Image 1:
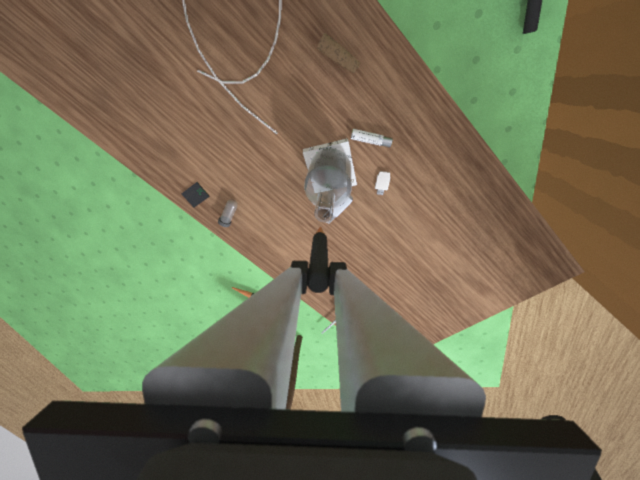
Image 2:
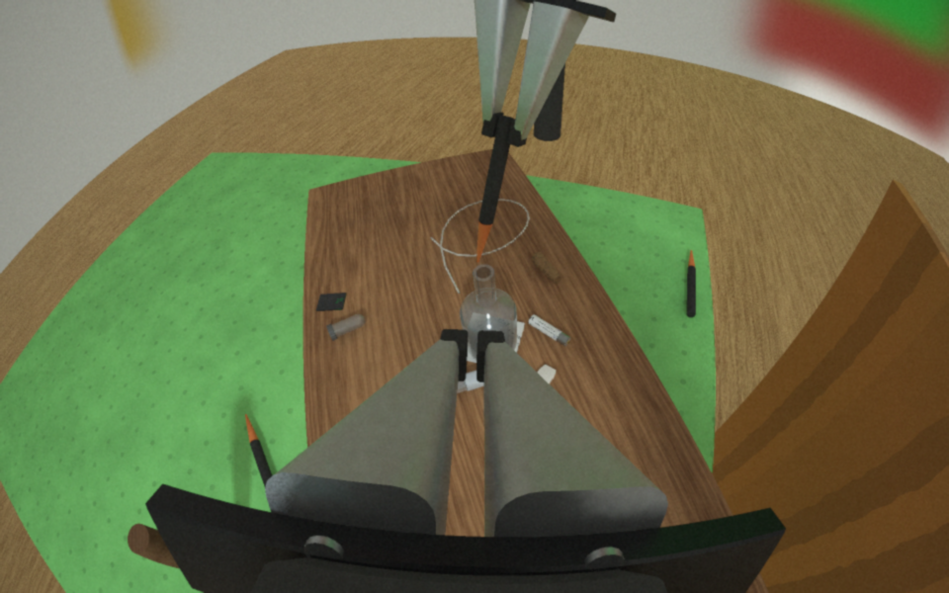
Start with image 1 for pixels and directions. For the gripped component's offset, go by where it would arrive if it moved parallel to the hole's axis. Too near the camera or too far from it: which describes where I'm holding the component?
Too far from it.
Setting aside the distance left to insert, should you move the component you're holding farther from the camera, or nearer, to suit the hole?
Nearer
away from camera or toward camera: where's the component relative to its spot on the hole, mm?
away from camera, 3.9 mm
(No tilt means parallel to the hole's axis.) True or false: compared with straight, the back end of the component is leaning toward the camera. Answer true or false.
true
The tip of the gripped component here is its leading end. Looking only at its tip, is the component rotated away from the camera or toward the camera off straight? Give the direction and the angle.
Away from the camera, 21°
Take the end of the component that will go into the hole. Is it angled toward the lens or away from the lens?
Away from the lens
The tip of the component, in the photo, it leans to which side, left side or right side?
left
